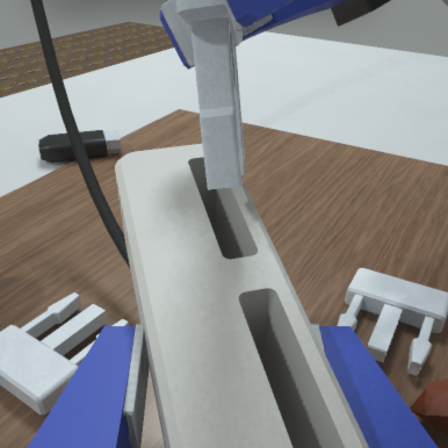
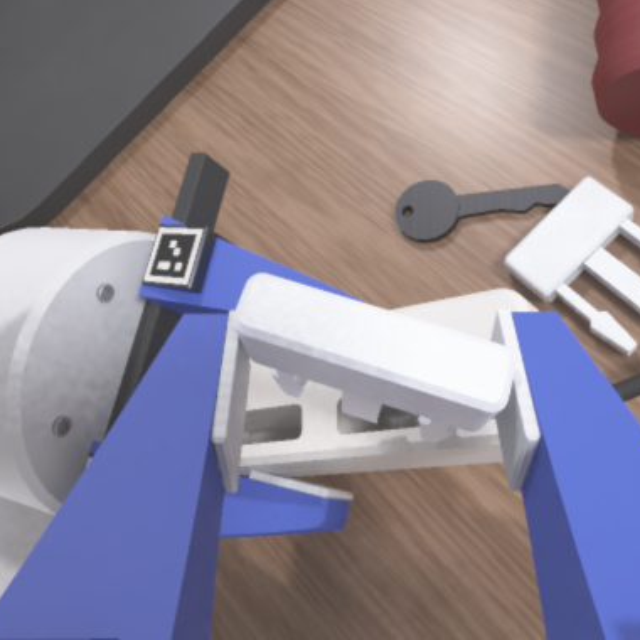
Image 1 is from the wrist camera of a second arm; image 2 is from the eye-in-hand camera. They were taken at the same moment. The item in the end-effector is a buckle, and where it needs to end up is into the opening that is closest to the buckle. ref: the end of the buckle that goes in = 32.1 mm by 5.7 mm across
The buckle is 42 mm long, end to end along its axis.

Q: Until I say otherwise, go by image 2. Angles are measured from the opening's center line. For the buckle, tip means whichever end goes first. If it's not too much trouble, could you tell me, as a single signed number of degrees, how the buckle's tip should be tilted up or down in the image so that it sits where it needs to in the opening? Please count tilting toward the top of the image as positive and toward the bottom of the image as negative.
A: +11°
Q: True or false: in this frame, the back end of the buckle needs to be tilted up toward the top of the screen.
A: False
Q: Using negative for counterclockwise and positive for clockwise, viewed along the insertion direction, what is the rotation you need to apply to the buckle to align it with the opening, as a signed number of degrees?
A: -18°
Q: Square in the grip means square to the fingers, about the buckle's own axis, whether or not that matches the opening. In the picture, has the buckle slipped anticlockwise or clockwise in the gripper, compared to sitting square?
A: clockwise
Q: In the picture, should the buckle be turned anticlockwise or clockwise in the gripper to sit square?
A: anticlockwise
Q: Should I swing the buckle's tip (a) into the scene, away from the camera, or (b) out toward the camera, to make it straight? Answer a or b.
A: b
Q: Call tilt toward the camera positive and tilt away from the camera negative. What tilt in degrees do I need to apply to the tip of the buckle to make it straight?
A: +30°
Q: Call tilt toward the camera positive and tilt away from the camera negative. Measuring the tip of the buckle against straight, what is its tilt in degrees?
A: -30°
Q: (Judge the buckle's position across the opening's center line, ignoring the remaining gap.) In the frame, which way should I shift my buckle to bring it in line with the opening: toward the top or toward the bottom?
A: top
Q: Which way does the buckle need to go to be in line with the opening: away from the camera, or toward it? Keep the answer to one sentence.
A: It needs to go toward the camera.
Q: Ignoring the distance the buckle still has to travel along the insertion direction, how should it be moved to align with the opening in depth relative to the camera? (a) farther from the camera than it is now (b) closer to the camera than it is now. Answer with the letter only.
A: b
